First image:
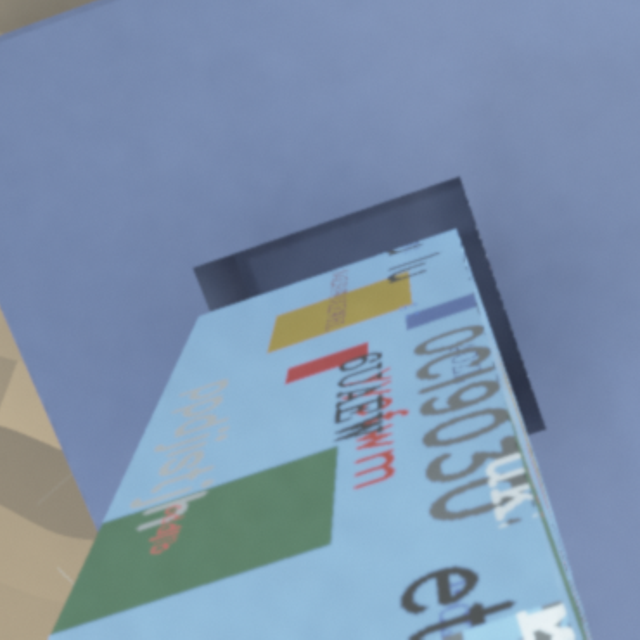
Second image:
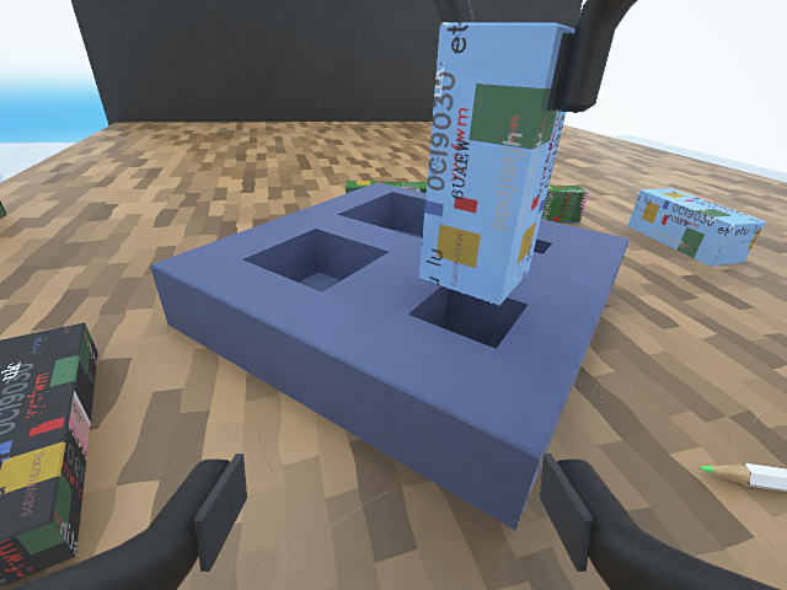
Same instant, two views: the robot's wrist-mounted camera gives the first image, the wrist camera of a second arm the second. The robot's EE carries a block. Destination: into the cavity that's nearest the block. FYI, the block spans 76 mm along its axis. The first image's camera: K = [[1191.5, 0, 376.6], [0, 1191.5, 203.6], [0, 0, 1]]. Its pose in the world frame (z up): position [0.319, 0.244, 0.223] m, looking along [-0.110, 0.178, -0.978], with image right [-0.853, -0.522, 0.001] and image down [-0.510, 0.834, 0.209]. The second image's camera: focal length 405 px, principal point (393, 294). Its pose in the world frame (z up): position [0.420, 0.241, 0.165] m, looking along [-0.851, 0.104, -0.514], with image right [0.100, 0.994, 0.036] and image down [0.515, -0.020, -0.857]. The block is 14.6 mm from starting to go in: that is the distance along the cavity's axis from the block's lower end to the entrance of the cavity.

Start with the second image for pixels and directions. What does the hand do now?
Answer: It's lined up and straight, so slide it straight in.
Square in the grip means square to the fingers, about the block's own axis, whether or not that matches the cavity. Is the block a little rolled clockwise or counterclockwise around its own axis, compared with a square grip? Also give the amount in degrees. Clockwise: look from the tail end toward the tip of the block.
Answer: counterclockwise, 19.3 degrees
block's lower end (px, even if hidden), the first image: (371, 392)
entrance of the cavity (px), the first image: (372, 349)
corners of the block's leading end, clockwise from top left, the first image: (205, 317), (452, 233), (533, 465), (295, 542)
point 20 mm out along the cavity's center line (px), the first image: (371, 410)
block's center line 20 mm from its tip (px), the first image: (371, 469)
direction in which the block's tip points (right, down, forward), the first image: [0.00, -0.22, 0.98]
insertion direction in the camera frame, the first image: [0.00, -0.21, 0.98]
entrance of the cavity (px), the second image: (469, 309)
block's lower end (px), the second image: (475, 275)
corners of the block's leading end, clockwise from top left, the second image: (421, 279), (456, 252), (526, 272), (498, 305)
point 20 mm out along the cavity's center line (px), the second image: (477, 262)
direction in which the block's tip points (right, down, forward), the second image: [-0.04, 0.86, 0.51]
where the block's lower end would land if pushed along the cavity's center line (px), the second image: (469, 309)
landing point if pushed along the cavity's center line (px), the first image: (372, 350)
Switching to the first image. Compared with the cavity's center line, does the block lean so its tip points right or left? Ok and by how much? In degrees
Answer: left, 0.1 degrees
